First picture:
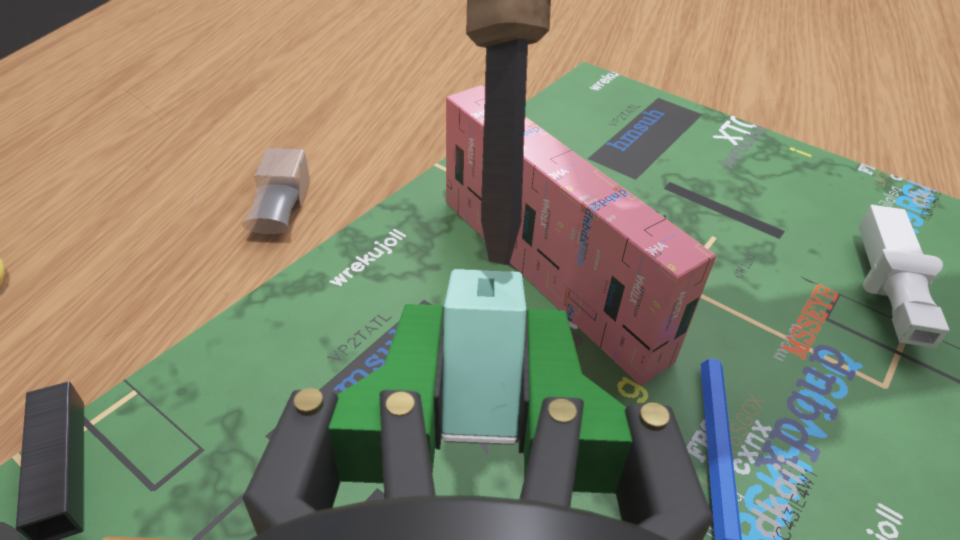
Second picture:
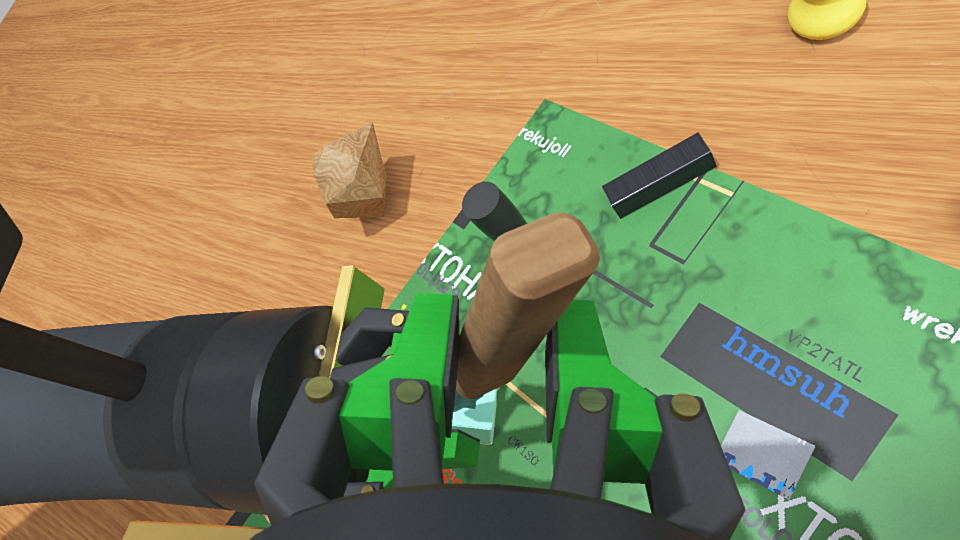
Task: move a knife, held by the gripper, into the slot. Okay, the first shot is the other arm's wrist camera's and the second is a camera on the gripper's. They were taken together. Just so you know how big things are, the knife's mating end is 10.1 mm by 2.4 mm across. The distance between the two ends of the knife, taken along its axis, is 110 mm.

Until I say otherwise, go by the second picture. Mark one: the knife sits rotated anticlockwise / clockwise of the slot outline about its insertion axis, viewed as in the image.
anticlockwise
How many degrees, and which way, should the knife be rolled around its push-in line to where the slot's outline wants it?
34° clockwise.
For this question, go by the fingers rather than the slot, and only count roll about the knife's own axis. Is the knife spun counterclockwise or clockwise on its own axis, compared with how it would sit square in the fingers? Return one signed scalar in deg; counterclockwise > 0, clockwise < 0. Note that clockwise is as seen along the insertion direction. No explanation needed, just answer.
+30
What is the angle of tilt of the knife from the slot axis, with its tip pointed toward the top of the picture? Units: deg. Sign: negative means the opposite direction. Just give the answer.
+1
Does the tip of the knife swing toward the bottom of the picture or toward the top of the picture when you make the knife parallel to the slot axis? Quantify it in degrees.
Down, 1°
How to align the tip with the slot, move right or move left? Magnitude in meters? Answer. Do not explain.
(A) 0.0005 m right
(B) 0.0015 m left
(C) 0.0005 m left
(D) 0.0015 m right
B
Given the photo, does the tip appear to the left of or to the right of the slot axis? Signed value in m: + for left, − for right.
-0.0015
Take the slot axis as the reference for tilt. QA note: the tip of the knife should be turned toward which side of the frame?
Right
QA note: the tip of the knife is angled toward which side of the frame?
Left
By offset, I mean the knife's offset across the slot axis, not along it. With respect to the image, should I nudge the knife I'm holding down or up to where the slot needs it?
up
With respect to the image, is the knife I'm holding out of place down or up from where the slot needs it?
down
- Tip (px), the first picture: [498, 263]
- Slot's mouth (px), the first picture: [486, 287]
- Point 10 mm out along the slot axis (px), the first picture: [488, 236]
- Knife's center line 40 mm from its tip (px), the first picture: [506, 48]
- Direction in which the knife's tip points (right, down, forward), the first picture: [-0.03, 0.99, 0.14]
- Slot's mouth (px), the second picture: [458, 401]
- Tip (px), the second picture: [462, 406]
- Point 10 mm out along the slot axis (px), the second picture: [456, 393]
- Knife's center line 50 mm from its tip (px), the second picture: [487, 360]
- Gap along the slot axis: 0.0044 m
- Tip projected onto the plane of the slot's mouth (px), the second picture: [462, 409]
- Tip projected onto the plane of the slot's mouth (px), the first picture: [497, 284]
